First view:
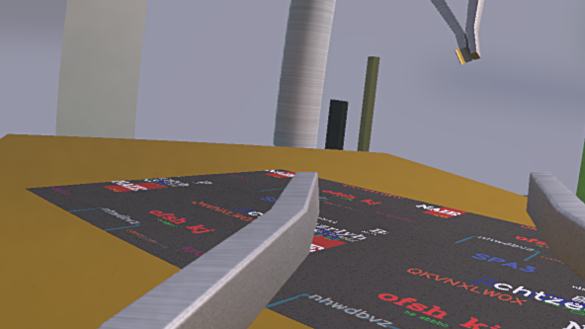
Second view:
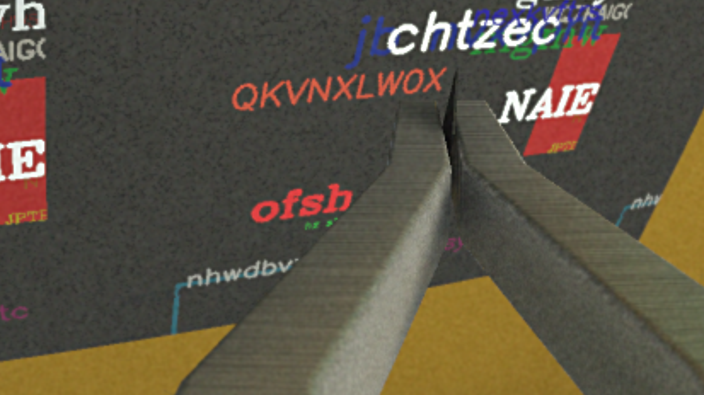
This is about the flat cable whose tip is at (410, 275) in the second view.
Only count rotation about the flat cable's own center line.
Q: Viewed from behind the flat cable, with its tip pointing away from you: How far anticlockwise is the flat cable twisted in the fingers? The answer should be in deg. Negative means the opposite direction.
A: -6
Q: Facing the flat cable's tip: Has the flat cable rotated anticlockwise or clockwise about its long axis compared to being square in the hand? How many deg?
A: 6° anticlockwise
